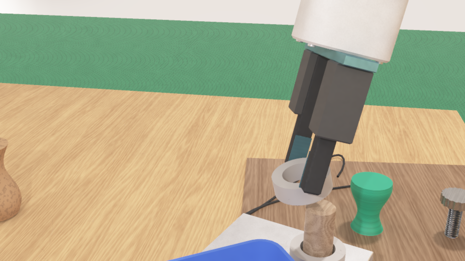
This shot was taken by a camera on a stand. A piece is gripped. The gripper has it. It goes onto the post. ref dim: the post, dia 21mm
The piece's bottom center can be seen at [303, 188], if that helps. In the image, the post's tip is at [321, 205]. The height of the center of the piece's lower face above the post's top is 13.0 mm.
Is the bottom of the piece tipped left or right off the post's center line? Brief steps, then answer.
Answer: Bottom at [303, 188]
10 mm back along its center line: [301, 176]
If it were straight, that would be at [304, 175]
The difference has a component of 3.1 px left
At about 1.5 px/mm, that's 3.1 / 1.5 = 2.1 mm
Its top leans asin(2.1 / 10) = 12° that way, so its bottom points right
=> Right
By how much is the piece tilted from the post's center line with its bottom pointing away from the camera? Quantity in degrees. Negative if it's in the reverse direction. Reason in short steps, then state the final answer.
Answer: Bottom at [303, 188]
10 mm back along its center line: [301, 176]
If it were straight, that would be at [304, 175]
The difference has a component of 0.6 px towards the camera
At about 0.67 px/mm, that's 0.6 / 0.67 = 0.9 mm
Its top leans asin(0.9 / 10) = 5° that way, so its bottom points away from the camera
=> 5
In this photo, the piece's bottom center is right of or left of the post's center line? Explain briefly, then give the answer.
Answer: Bottom at [303, 188], post at [321, 205]
Gap along the axis ≈ 13.0 mm
Pushed straight on, it lands at [302, 205]
Its miss has a component of 18.3 px left
Scale that way ≈ 1.46 px/mm
Offset = 18.3 / 1.46 = 12.5 mm
=> Left
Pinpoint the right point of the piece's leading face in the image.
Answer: [332, 186]
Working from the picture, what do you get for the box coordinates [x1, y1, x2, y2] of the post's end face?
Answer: [308, 199, 333, 211]
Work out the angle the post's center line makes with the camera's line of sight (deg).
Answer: 60°
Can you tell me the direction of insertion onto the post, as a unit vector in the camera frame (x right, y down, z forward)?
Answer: [-0.01, 0.92, 0.38]
